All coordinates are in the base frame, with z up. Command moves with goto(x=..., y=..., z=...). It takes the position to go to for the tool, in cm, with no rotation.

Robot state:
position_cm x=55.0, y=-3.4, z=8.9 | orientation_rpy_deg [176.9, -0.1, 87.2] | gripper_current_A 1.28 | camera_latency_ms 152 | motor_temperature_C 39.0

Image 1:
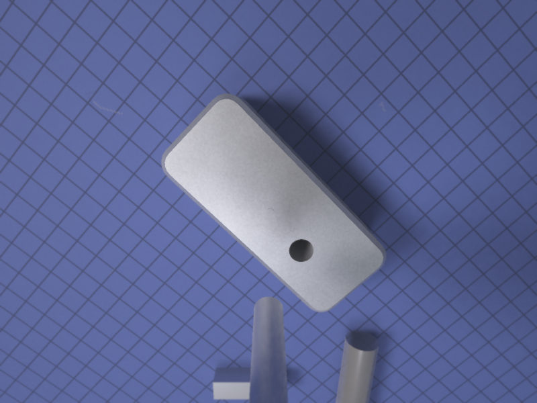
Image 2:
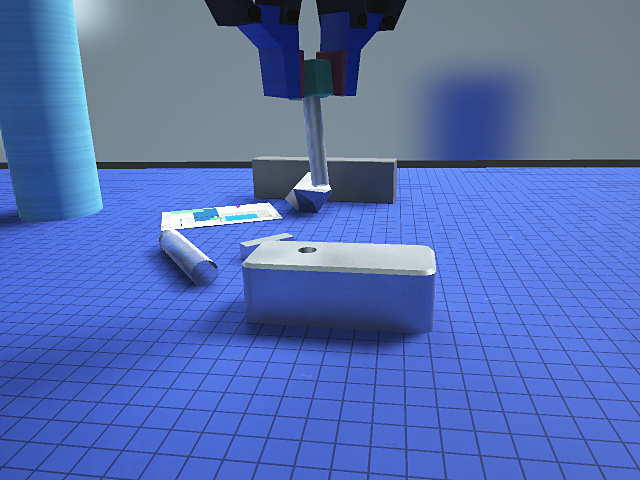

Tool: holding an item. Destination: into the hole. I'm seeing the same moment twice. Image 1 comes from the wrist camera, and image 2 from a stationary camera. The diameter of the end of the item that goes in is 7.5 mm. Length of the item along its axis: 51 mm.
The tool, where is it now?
x=55.0, y=-3.4, z=8.9
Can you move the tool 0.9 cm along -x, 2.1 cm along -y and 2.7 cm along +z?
goto(x=54.1, y=-5.5, z=11.6)
